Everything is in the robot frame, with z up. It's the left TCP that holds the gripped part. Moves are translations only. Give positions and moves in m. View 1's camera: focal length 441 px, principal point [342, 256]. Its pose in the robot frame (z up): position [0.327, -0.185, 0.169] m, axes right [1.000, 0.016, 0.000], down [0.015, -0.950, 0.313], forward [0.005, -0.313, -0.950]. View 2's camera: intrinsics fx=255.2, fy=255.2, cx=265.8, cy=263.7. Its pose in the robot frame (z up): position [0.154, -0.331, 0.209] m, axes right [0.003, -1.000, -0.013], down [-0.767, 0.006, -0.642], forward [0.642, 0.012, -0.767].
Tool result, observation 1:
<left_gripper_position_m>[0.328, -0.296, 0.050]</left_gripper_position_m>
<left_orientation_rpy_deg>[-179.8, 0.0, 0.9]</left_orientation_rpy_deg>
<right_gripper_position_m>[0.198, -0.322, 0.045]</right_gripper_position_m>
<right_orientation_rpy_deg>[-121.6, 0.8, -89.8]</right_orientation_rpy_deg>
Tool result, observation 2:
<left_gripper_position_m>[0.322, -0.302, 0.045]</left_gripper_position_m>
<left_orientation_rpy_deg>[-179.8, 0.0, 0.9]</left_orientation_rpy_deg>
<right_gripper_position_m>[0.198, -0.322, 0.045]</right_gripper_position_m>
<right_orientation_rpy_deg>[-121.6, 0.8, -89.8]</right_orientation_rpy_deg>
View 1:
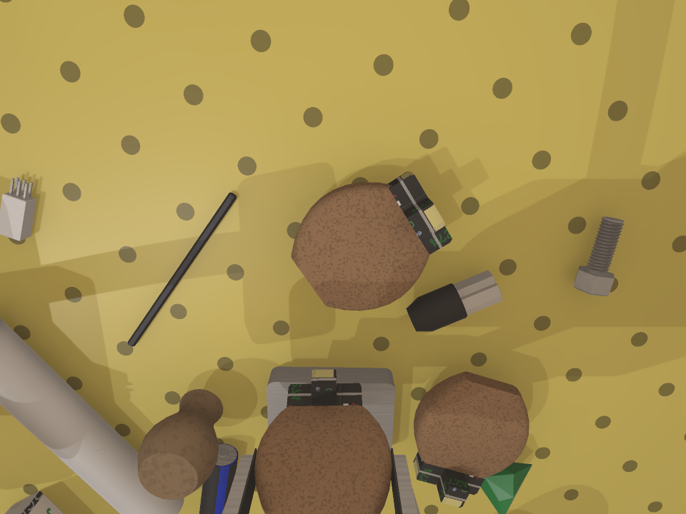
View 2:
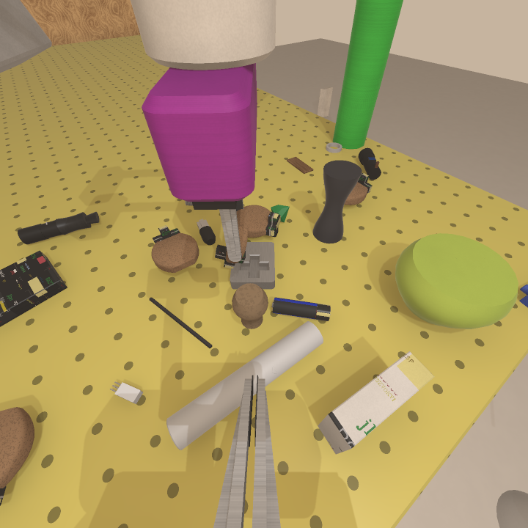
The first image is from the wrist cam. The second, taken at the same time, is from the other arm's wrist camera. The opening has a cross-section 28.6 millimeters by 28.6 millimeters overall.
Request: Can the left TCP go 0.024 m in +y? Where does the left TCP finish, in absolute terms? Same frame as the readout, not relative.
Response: [0.322, -0.278, 0.045]

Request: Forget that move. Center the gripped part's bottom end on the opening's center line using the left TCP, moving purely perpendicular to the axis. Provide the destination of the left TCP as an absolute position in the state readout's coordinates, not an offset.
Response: [0.318, -0.327, 0.045]
